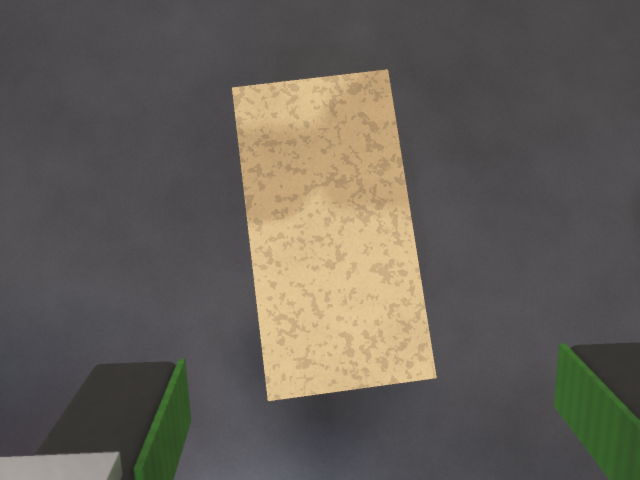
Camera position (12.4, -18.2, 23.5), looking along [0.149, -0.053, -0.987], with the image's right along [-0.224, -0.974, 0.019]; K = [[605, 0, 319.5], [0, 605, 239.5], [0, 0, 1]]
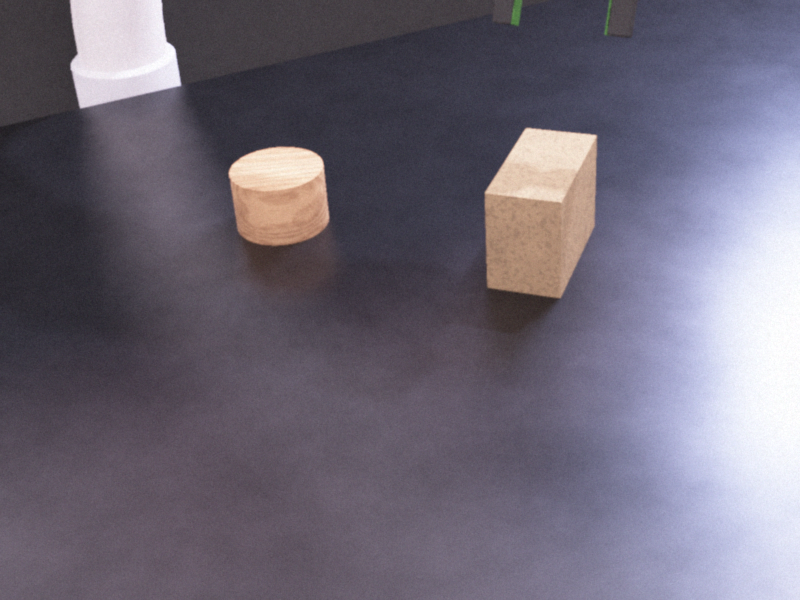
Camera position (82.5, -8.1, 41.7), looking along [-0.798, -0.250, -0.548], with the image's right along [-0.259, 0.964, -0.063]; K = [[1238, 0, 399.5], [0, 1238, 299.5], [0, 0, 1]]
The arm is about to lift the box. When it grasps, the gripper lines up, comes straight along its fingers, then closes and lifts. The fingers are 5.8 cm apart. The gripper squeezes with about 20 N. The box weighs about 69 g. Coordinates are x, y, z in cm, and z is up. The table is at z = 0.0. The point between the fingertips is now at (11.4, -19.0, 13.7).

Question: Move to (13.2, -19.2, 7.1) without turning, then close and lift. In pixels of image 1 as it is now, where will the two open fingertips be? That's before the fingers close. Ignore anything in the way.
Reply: (231, 300) and (445, 292)

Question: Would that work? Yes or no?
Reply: No
